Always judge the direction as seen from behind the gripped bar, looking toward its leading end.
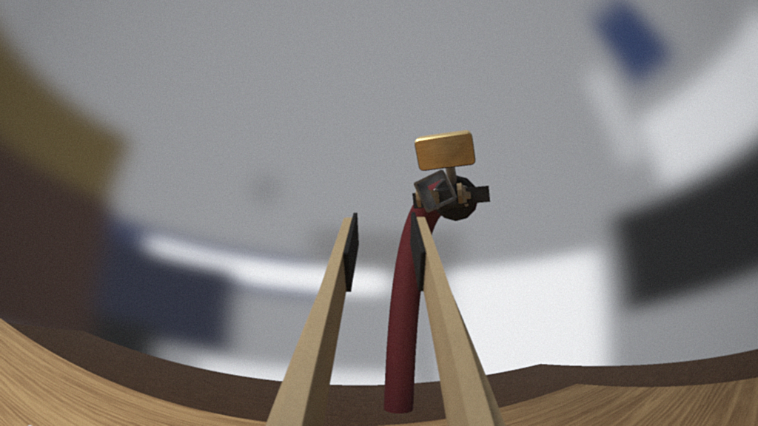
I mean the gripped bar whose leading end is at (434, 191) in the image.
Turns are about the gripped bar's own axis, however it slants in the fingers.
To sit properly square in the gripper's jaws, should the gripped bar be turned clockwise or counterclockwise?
Counterclockwise
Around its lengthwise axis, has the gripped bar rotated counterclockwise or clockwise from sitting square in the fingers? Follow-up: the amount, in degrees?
Clockwise, 19.5°
